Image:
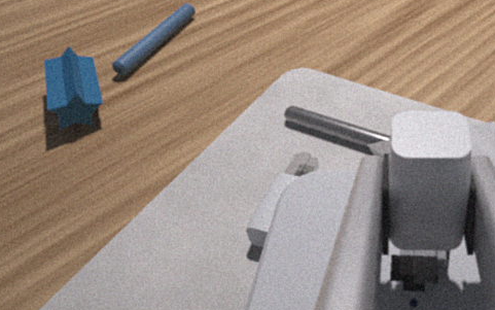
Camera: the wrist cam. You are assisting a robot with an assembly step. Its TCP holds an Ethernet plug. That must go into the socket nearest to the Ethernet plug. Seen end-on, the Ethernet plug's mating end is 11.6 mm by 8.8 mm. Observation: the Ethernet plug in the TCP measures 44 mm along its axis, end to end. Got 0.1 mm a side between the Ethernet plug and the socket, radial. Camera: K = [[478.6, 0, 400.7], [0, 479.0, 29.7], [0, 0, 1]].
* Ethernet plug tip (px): (423, 262)
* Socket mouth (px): (414, 268)
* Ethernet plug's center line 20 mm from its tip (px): (426, 210)
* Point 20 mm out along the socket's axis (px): (415, 219)
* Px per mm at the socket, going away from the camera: 3.9
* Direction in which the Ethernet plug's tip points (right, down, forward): [-0.01, 0.84, 0.53]
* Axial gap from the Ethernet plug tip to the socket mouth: 2.0 mm
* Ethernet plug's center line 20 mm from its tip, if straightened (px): (425, 212)
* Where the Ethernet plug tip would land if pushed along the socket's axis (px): (423, 266)

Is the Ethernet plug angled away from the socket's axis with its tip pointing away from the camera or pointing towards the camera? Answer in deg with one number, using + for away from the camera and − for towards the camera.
-2

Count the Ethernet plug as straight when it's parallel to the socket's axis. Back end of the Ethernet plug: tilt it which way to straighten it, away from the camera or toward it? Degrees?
Toward the camera, 2°

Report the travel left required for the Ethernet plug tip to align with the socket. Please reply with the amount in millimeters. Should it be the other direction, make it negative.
2.1

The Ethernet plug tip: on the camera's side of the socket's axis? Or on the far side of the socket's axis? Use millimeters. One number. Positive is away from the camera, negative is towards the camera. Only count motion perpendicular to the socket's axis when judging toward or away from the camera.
0.5
